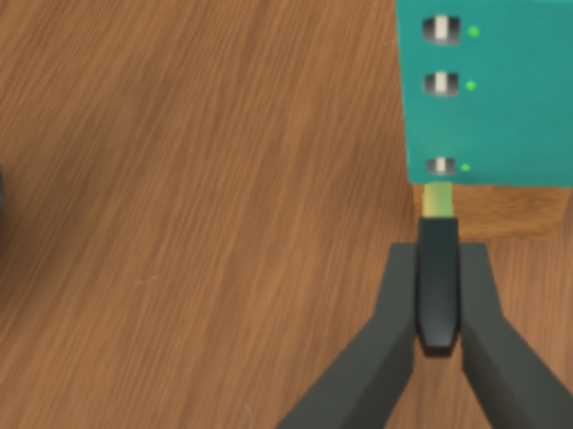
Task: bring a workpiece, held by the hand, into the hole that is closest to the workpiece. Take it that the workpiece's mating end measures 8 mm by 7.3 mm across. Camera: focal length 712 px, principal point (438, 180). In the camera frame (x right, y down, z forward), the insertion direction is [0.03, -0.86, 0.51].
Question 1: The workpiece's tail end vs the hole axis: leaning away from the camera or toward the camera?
toward

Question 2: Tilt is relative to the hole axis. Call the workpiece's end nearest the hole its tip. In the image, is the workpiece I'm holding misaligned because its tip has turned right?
No

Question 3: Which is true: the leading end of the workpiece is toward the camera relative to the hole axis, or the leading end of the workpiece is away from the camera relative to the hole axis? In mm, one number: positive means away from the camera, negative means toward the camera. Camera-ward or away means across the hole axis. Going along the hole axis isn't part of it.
3

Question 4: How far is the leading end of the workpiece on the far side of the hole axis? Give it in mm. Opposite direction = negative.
3

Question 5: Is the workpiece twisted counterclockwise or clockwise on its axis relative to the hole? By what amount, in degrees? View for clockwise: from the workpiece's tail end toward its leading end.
Unclear from this view: probably between 26° clockwise and 8° counterclockwise. I'd look again from closer, or from another side.
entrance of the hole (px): (440, 166)
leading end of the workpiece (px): (438, 190)
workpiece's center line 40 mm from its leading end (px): (438, 326)
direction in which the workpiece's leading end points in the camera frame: [0.00, -0.79, 0.61]
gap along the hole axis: 5 mm
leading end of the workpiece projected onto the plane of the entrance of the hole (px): (438, 173)
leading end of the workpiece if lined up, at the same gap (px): (440, 183)
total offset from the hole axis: 3 mm
